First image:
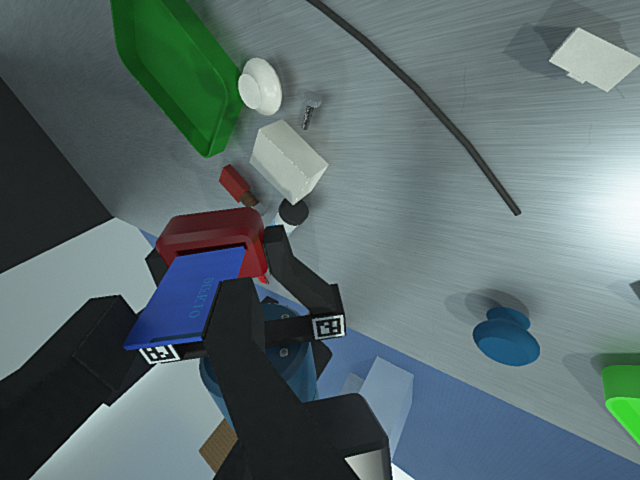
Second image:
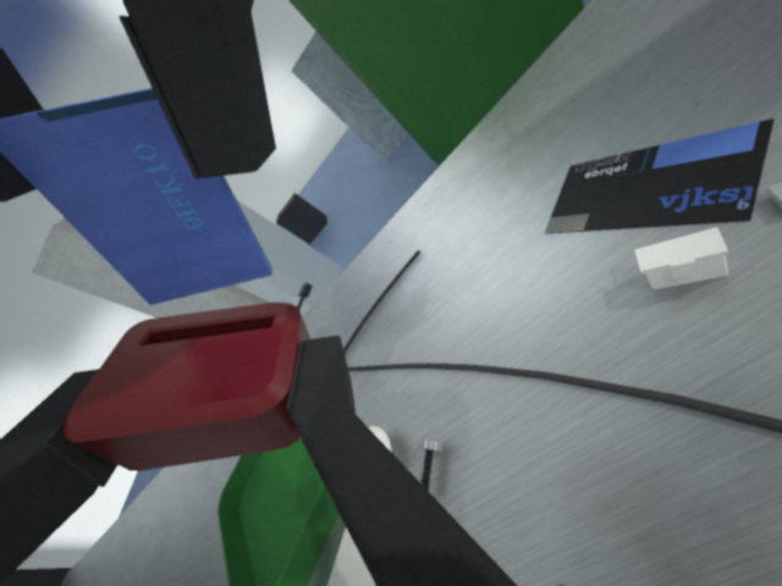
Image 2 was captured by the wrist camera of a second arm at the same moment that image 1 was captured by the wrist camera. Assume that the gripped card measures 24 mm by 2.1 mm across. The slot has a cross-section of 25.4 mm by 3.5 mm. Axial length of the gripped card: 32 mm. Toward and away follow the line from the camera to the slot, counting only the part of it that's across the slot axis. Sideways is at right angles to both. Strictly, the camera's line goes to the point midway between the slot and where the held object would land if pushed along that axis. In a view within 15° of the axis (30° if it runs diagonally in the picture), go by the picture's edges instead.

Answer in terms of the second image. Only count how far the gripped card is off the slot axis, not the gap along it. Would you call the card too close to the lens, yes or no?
No
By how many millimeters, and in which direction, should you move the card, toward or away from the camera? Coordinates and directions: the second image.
2.0 mm toward the camera
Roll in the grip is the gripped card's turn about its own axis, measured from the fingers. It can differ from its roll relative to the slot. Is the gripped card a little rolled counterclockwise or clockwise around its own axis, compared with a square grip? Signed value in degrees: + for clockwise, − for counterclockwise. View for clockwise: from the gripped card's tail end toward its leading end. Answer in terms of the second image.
-5
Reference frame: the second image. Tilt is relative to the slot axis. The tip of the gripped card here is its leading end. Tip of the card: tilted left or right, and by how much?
Right by 3°
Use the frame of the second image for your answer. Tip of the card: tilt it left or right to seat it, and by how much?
Left by 3°
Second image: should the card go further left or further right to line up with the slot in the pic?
further left
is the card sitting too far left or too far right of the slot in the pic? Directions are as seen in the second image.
too far right
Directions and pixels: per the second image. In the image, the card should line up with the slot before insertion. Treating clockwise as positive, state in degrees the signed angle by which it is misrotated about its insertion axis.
-5°
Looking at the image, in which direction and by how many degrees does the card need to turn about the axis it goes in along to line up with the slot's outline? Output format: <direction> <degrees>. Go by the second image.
clockwise 5
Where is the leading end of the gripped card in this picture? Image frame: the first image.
x=210, y=253
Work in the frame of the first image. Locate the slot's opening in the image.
x=211, y=250
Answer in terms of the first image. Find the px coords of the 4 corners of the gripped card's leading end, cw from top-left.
x=176, y=256, x=243, y=245, x=245, y=250, x=179, y=261
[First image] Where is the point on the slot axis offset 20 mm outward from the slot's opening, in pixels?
x=197, y=292
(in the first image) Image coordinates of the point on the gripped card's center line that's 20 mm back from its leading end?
x=188, y=301
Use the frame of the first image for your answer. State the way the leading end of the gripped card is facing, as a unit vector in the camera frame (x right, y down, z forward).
[-0.04, -0.63, 0.78]
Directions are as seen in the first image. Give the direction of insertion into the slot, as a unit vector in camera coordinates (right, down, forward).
[-0.11, -0.62, 0.78]
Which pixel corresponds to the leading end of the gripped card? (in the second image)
x=213, y=287
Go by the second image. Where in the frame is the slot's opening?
x=209, y=328
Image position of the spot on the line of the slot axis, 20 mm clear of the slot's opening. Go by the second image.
x=149, y=245
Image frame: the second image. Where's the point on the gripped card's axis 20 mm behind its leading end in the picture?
x=143, y=192
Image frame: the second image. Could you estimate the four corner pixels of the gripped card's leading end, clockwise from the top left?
x=154, y=298, x=273, y=269, x=272, y=275, x=150, y=305
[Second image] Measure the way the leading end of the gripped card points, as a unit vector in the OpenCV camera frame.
[0.15, 0.73, 0.67]
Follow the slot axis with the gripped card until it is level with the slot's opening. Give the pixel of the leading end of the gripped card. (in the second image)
x=228, y=311
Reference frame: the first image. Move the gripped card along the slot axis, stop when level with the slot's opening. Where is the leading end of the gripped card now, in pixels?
x=215, y=241
